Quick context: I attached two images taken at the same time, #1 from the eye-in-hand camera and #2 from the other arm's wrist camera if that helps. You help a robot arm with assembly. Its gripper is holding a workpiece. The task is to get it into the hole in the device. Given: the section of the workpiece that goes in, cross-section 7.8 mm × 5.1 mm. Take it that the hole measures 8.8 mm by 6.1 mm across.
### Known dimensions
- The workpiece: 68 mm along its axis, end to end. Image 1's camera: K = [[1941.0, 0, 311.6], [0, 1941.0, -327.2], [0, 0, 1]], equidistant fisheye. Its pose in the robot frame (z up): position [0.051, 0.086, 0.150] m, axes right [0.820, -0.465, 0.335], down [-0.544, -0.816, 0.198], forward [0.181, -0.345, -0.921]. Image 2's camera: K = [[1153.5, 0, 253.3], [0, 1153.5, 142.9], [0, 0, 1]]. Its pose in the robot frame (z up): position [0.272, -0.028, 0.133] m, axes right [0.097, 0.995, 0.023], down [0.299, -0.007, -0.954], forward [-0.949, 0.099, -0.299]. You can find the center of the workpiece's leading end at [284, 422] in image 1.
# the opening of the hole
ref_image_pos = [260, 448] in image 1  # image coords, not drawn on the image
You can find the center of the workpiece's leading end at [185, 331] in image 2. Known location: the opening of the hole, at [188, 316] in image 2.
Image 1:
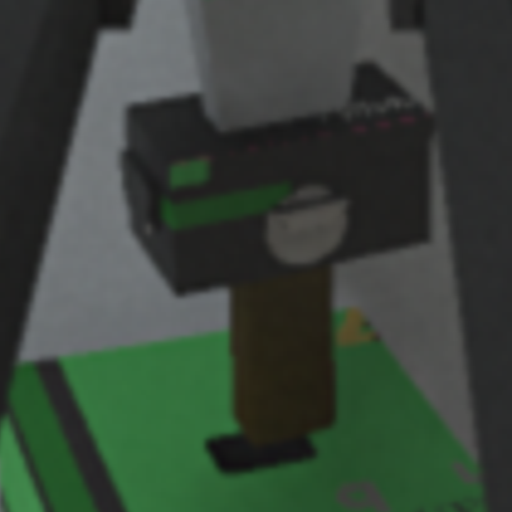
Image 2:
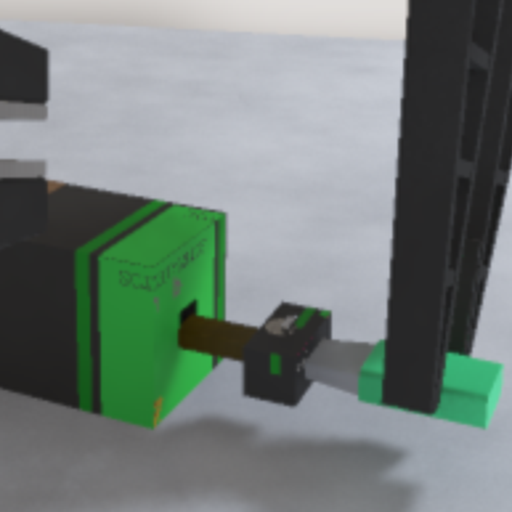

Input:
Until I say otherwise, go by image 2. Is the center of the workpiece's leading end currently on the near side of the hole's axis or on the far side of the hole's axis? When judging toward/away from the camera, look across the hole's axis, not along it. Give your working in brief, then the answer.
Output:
Image 2: tip at [185, 331], hole at [188, 316]
Image 1: tip at [284, 422], hole at [260, 448]
Let g be the gap along the axis, d the offset away from image 2's camera, and s the offset downward in image 2
s ≈ 3.1 mm
In image 2 it looks 0.1 mm out along the axis: 0.91 g + 0.41 d = 0.1
In image 1 it looks 2.0 mm across the axis (right is positive): -0.98 d + 0.2 s = 2.0
Solving: g = 0.7 mm, d = -1.4 mm
=> Near side
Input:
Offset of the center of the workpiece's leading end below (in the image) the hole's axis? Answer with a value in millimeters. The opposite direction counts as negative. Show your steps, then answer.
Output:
Tip at [185, 331], hole at [188, 316]
Gap along the axis ≈ 0.8 mm
Pushed straight in, it lands at [182, 330]
Its miss has a component of 14.4 px toward the bottom of the picture
Scale that way ≈ 4.6 px/mm
Offset = 14.4 / 4.6 = 3.1 mm
=> +3.1
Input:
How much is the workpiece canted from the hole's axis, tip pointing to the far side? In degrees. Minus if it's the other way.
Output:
-1
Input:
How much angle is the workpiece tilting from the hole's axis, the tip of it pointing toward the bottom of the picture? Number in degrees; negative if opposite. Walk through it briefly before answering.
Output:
Tip at [185, 331]
50 mm back along its center line: [406, 377]
If it were straight, that would be at [405, 381]
The difference has a component of 3.9 px toward the top of the picture
At about 5.0 px/mm, that's 3.9 / 5.0 = 0.8 mm
Its back end leans asin(0.8 / 50) = 1° that way, so its tip points toward the bottom of the picture
=> +1
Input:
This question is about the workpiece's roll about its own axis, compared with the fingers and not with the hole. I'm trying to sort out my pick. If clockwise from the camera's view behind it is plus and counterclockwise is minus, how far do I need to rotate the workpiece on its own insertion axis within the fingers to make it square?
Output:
23°
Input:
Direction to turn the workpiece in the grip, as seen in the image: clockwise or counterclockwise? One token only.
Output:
clockwise
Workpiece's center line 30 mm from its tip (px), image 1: [276, 110]
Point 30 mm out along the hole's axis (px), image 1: [256, 132]
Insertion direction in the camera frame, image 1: [0.00, 0.98, 0.21]
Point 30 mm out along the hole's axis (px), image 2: [315, 345]
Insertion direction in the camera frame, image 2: [-0.91, -0.14, 0.38]
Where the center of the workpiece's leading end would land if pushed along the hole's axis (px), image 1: [284, 429]
